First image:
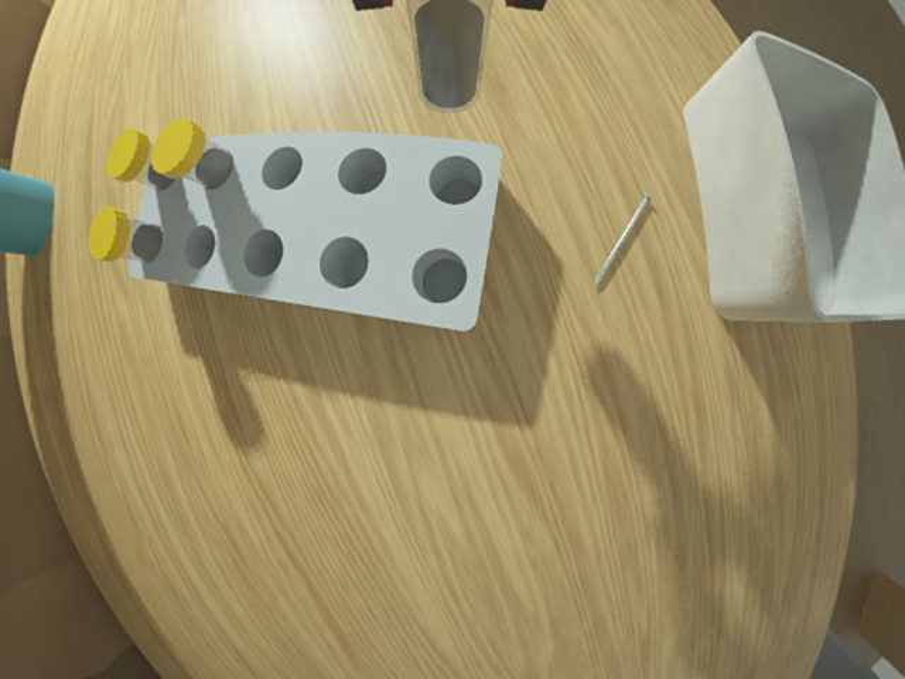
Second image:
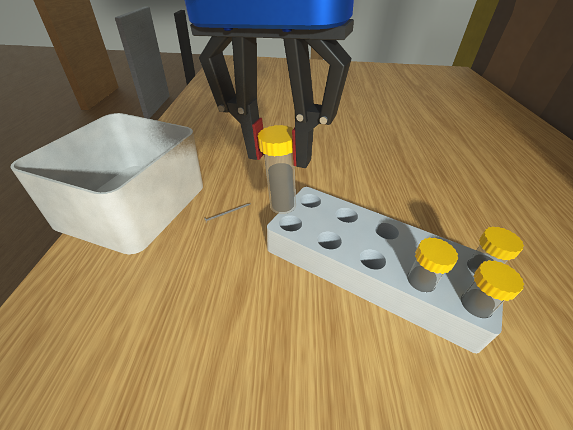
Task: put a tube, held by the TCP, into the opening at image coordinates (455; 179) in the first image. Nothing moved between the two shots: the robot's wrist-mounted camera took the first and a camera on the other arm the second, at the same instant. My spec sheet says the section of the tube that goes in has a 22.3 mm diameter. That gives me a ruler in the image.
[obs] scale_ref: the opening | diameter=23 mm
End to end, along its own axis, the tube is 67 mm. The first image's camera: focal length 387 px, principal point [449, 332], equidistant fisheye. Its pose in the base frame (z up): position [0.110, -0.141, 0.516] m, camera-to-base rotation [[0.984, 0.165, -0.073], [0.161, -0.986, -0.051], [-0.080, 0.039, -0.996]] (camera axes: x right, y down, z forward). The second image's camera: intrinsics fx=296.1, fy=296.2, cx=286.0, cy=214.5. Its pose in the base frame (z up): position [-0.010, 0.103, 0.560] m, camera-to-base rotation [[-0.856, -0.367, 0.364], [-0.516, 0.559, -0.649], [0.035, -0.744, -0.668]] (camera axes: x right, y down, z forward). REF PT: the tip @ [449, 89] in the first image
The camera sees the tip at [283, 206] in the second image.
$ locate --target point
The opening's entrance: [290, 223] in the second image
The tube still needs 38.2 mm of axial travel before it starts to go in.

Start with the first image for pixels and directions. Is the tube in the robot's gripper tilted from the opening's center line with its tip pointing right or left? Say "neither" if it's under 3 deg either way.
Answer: Left
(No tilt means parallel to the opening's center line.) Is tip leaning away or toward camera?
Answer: toward
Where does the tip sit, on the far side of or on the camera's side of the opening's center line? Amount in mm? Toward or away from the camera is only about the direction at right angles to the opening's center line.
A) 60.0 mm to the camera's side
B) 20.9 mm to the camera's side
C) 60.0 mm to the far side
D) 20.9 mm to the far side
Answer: D
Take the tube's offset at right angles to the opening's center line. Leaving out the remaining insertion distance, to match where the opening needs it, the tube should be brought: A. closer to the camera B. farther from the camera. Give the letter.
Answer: A
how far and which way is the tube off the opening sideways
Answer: 3.3 mm right
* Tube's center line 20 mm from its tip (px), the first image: [449, 54]
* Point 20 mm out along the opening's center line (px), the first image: [452, 161]
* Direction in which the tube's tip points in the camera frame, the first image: [0.00, 0.00, 1.00]
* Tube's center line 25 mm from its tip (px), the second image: [281, 182]
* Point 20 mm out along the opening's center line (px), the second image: [291, 207]
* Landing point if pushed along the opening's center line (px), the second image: [282, 237]
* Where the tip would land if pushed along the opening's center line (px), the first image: [456, 136]
